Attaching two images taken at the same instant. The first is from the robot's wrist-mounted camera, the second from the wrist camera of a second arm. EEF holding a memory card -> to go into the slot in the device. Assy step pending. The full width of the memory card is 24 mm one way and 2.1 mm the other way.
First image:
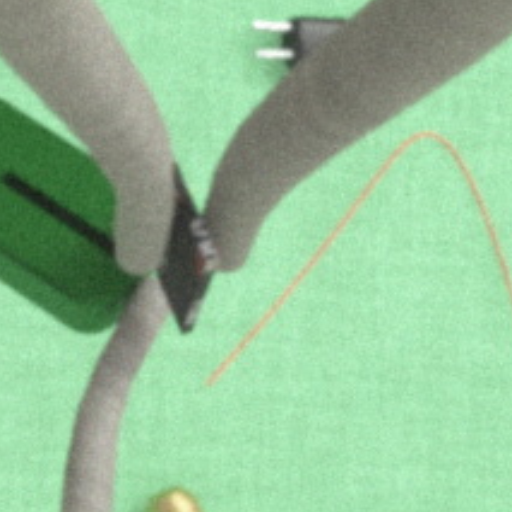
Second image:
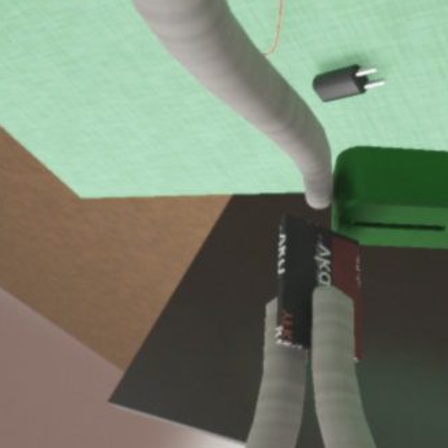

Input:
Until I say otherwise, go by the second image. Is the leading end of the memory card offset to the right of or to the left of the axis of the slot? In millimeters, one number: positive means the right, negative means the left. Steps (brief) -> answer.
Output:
Leading end at (321, 228), slot at (399, 226)
Gap along the axis ≈ 1.1 mm
Pushed straight in, it lands at (321, 224)
Its miss has a component of 78.0 px to the left
Scale that way ≈ 3.89 px/mm
Offset = 78.0 / 3.89 = 20.1 mm
So: -20.1
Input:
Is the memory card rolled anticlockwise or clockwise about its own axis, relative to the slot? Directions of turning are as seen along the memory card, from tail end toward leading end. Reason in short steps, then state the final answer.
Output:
Across its leading end, its midline runs from (283, 213) to (356, 241)
Matched to the slot, that would run from (273, 226) to (367, 230)
So it's rolled about 34° clockwise
So: clockwise
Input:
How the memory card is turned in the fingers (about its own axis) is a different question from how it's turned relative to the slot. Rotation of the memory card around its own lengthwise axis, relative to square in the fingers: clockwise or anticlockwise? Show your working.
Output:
Across its leading end, its midline runs from (283, 213) to (356, 241)
Square in the fingers, that would run from (295, 208) to (344, 246)
So it's rolled about 20° anticlockwise
So: anticlockwise
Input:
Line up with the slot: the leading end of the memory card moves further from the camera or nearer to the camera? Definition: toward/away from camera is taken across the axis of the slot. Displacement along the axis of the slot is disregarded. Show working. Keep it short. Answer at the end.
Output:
The second image: leading end at (321, 228), slot at (399, 226)
The first image: leading end at (160, 270), slot at (60, 212)
Let g be the gap along the axis, d the offset away from the second image's camera, and s the offset to the right in the second image
s ≈ -20.0 mm
In the second image it looks -0.9 mm out along the axis: 0.89 g + 0.46 d + 0.03 s = -0.9
In the first image it looks -9.7 mm out along the axis: 0.42 g + 0.81 d + 0.4 s = -9.7
Solving: g = 1.0 mm, d = -2.6 mm
So: further
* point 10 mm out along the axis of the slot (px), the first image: (60, 186)
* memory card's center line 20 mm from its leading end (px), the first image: (171, 221)
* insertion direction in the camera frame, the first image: [-0.01, 0.31, 0.95]
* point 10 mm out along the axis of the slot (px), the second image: (401, 262)
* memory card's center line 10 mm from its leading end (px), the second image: (321, 264)
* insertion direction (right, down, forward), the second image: [-0.02, -0.88, 0.47]
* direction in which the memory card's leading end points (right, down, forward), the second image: [-0.02, -0.88, 0.47]
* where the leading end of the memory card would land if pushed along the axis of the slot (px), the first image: (159, 272)
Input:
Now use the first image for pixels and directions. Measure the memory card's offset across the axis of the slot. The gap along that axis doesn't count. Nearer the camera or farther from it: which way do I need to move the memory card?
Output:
Farther from it.
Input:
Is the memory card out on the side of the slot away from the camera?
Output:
No
